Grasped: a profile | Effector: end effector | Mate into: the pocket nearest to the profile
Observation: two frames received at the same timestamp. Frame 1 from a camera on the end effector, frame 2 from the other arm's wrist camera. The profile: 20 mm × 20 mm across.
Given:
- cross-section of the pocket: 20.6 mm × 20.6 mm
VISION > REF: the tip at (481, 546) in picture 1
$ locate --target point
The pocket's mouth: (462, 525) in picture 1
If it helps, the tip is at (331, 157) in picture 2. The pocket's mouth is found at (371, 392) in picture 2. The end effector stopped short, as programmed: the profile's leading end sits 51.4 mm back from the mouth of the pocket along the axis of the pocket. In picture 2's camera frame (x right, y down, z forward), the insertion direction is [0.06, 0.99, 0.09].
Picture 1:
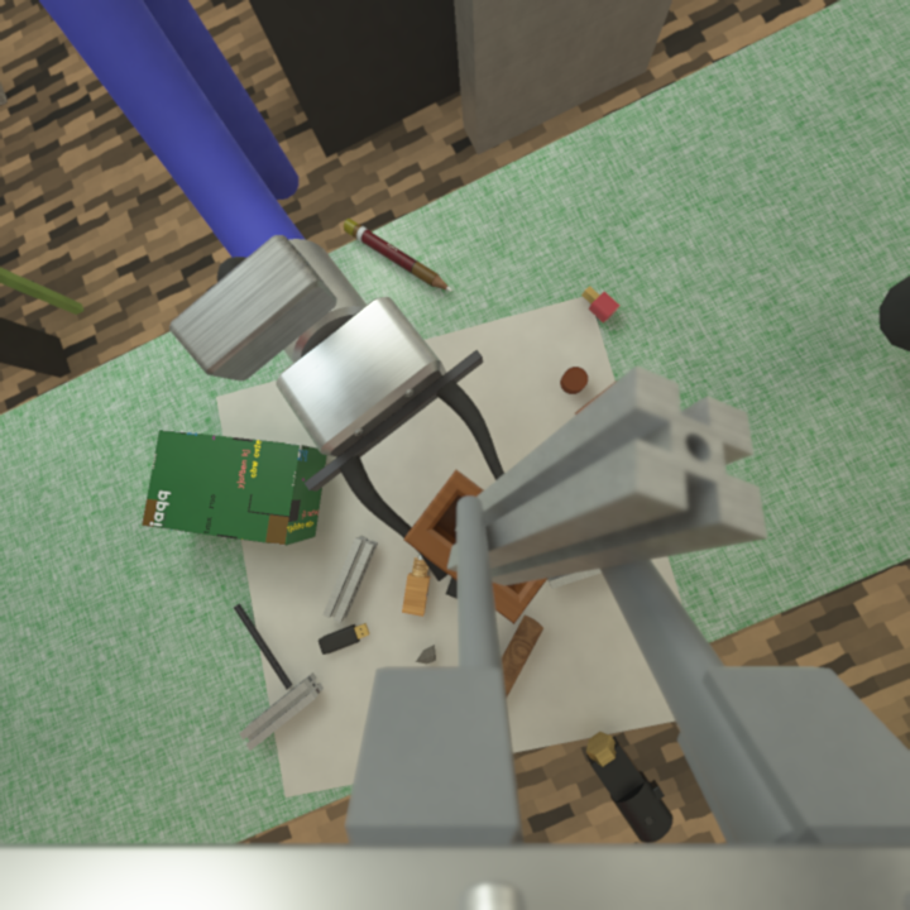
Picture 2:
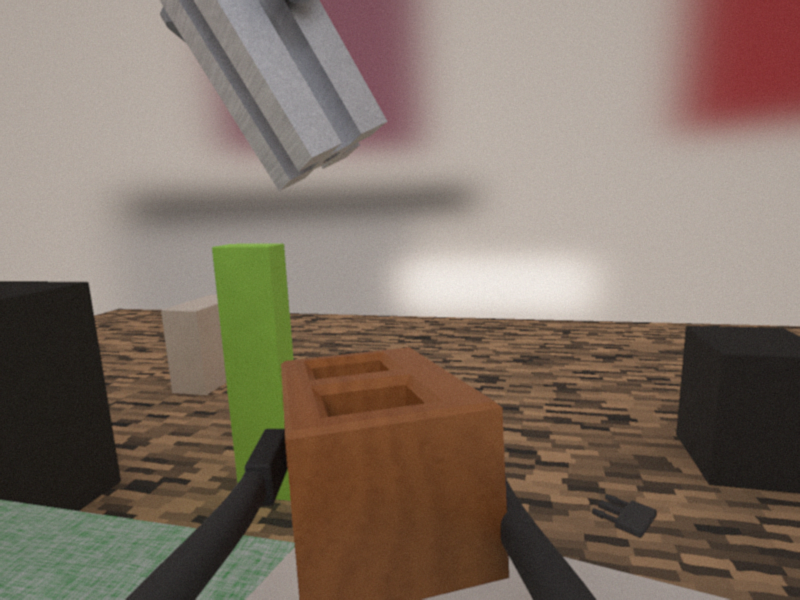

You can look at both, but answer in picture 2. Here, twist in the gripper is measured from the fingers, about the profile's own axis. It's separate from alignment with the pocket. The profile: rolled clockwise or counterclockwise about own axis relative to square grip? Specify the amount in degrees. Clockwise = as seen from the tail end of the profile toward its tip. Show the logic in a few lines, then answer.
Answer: Across its tip, its midline runs from (294, 175) to (365, 140)
Square in the fingers, that would run from (299, 171) to (359, 145)
So it's rolled about 13° clockwise
So: 13° clockwise
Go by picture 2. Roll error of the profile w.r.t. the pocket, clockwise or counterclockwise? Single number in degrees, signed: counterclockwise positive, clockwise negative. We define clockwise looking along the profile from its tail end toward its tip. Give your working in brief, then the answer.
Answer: Across its tip, its midline runs from (294, 175) to (365, 140)
Matched to the pocket, that would run from (291, 180) to (370, 135)
So it's rolled about 20° counterclockwise
So: 20
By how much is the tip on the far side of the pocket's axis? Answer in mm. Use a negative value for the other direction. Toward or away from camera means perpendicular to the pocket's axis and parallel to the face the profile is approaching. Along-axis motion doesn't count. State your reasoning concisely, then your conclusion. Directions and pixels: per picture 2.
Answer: Tip at (331, 157), pocket at (371, 392)
Gap along the axis ≈ 51.4 mm
Pushed straight in, it lands at (348, 391)
Its miss has a component of 3.2 px to the far side
Scale that way ≈ 1.24 px/mm
Offset = 3.2 / 1.24 = 2.6 mm
So: 2.6
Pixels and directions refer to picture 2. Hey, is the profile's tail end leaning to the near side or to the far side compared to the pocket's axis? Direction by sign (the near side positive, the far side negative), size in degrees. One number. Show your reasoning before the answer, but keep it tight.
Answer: If it were straight, the profile would be seen about 101° from end-on
It's seen about 97° from end-on
Its tail end leans 101 - 97 = 4° to the near side, so its tip points to the far side
So: 4
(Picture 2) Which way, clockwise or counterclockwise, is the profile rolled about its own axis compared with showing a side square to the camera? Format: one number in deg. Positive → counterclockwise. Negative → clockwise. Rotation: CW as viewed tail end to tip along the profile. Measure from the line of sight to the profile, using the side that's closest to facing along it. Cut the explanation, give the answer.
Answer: 32
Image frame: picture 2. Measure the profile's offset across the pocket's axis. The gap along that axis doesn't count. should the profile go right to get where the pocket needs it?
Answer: yes
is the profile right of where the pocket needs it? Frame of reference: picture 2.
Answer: no
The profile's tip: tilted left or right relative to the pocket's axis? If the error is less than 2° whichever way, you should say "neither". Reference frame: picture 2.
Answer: Right
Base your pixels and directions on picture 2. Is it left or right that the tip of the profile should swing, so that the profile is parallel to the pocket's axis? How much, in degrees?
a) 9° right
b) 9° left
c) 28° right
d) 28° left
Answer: d
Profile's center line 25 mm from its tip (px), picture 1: (514, 532)
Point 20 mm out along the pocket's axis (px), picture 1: (463, 533)
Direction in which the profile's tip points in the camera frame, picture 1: [-0.29, 0.39, 0.87]
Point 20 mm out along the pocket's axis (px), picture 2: (365, 302)
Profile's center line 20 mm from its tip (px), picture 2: (279, 70)
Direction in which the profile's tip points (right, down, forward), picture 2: [0.51, 0.84, 0.19]
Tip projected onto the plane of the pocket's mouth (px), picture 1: (474, 521)
